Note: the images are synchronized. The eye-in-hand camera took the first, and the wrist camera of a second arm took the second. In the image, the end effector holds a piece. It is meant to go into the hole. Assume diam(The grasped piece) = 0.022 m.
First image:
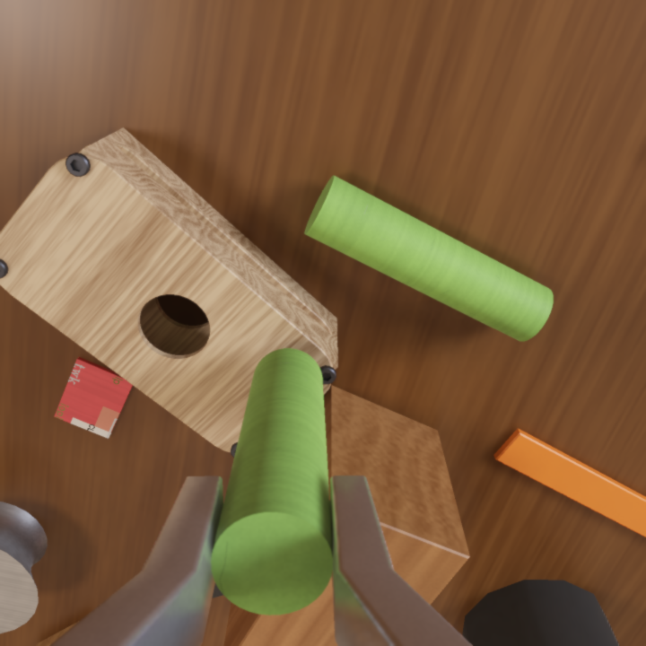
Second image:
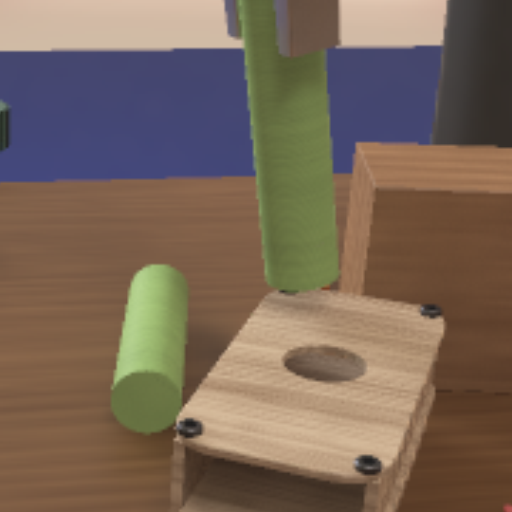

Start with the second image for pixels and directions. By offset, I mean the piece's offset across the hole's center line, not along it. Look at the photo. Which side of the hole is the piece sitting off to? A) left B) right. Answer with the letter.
A

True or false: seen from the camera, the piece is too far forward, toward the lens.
False

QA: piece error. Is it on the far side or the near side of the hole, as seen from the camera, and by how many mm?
Far side, 38 mm

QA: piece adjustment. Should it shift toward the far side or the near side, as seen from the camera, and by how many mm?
Near side, 38 mm

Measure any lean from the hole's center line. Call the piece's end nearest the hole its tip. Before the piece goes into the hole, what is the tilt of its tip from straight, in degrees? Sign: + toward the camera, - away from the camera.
-4°

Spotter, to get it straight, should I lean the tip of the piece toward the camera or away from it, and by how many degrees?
Toward the camera, 4°

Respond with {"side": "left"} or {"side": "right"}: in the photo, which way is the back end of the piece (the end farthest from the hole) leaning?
{"side": "left"}
